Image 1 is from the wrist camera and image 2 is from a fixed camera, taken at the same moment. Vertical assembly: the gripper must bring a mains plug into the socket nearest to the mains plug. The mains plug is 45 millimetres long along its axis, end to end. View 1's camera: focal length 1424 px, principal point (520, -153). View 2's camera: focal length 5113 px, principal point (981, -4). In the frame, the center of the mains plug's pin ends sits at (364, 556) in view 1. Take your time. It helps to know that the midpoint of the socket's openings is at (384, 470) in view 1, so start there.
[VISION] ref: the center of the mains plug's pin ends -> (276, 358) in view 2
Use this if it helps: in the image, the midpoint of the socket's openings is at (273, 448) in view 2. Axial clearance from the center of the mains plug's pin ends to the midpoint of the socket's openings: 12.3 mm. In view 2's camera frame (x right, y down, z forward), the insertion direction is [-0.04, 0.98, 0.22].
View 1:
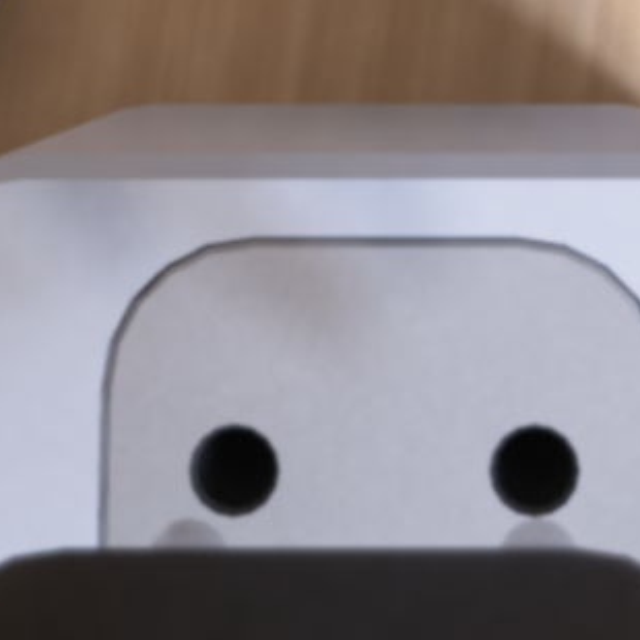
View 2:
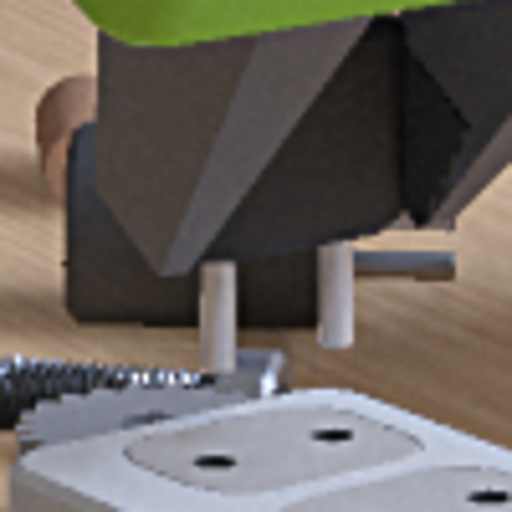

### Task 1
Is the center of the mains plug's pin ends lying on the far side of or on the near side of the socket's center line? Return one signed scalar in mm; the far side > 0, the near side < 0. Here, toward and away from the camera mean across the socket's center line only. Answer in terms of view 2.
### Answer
0
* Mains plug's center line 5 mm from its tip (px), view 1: (354, 597)
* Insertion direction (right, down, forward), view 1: [0.00, 0.08, 1.00]
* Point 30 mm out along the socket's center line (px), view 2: (276, 226)
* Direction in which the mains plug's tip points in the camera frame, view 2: [-0.04, 0.98, 0.22]
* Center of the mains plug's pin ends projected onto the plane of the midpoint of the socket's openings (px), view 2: (275, 449)
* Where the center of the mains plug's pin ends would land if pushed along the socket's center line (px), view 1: (385, 474)
